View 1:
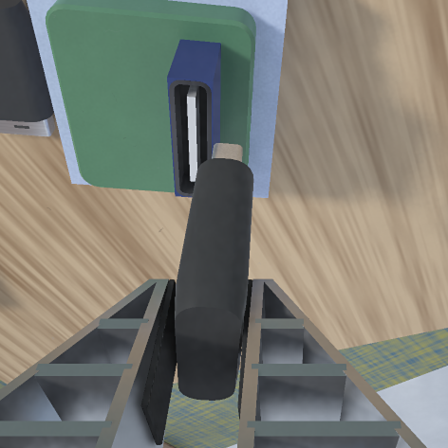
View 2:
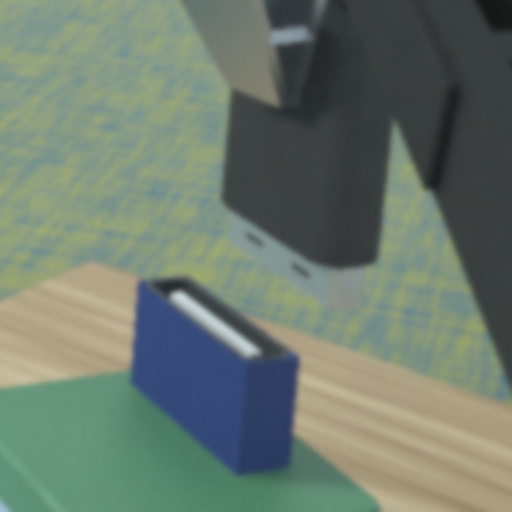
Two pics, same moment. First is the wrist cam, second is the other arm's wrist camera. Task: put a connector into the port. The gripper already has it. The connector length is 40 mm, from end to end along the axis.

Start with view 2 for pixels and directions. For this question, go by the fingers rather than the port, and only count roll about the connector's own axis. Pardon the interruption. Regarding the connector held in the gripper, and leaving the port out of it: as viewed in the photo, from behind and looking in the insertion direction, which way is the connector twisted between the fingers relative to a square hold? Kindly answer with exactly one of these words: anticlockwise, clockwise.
clockwise
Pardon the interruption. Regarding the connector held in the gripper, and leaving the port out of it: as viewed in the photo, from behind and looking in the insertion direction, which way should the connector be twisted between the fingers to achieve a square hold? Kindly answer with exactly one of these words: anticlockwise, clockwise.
anticlockwise
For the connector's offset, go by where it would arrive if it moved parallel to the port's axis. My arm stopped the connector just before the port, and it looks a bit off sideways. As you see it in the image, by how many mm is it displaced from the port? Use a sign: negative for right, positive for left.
-11 mm
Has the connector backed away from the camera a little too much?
No
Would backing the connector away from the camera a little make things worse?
No
